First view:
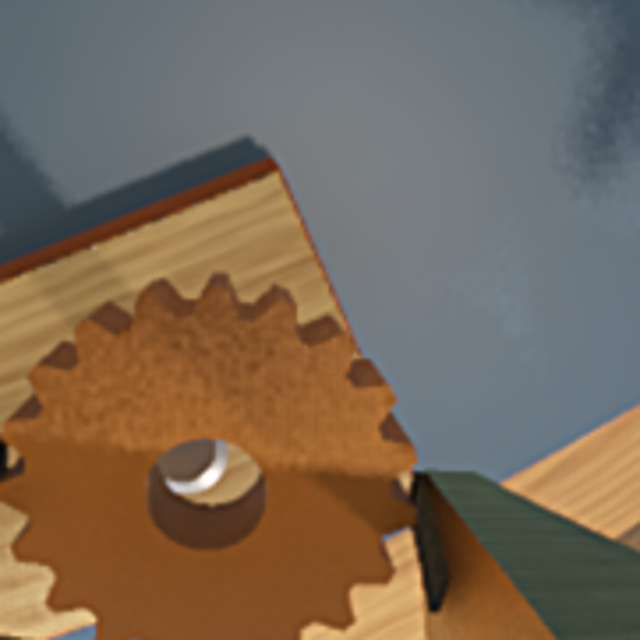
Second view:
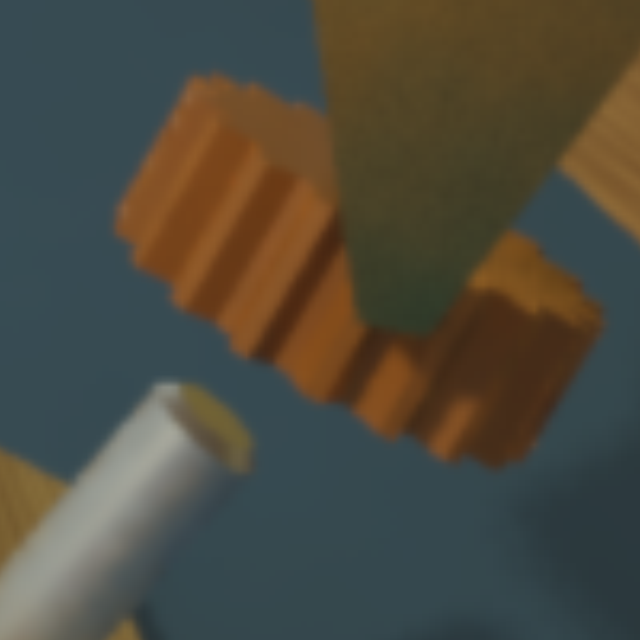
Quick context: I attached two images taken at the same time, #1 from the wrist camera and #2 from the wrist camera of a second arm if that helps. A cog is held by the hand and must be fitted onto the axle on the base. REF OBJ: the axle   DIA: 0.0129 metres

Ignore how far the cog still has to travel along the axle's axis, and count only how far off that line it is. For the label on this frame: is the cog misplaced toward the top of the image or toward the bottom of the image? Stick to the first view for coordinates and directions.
Top
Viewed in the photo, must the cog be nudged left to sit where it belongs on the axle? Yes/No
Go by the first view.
Yes
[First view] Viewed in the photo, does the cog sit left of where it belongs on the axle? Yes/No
No
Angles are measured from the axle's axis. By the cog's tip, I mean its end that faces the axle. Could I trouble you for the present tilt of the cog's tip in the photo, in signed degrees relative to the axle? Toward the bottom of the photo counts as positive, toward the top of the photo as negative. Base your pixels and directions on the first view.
-10.1°
